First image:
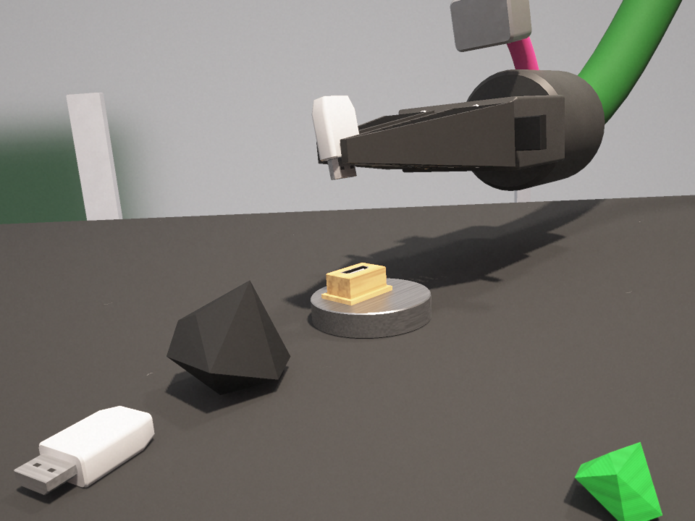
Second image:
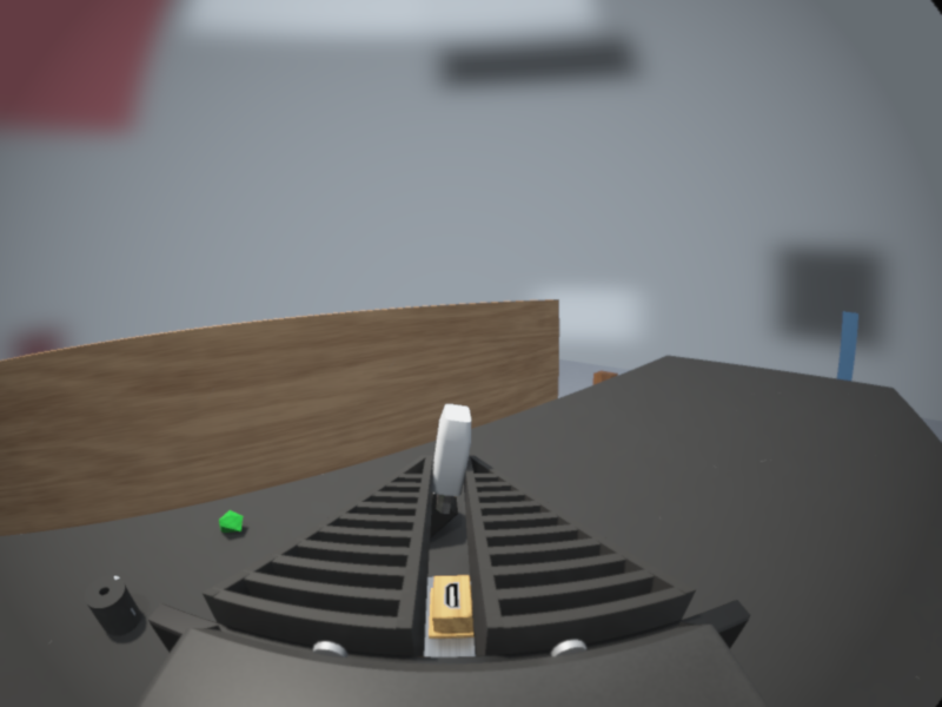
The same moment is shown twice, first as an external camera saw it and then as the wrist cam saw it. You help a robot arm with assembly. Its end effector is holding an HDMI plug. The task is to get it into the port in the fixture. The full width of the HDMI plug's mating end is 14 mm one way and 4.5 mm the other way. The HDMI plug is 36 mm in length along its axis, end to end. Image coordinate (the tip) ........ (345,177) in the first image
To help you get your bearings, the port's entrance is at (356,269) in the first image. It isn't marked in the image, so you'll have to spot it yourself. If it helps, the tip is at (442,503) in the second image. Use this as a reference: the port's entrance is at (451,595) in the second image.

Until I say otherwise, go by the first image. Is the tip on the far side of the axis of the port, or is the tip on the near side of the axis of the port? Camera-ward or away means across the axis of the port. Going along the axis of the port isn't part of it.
Near side
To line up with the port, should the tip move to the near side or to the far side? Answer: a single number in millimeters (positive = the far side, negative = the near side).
4.8
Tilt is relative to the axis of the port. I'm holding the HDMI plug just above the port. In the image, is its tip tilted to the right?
Yes
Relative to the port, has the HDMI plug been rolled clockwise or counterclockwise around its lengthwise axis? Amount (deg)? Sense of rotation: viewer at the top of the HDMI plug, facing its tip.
0.0 degrees
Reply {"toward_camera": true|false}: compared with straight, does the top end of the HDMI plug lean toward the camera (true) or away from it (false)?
{"toward_camera": false}
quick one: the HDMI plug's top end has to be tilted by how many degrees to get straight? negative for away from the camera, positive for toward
+7.7°
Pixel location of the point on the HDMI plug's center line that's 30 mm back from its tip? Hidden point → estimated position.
(333,110)
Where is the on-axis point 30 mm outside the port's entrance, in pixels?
(352,207)
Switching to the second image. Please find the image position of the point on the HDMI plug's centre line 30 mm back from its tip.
(455,428)
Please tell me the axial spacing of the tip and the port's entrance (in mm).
44.2 mm
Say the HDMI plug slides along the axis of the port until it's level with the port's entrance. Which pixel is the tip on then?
(447,587)
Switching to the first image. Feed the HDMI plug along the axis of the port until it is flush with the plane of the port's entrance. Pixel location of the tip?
(351,272)
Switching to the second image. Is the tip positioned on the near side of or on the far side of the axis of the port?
Far side
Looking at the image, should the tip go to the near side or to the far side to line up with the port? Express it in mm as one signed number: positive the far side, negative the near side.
-5.1
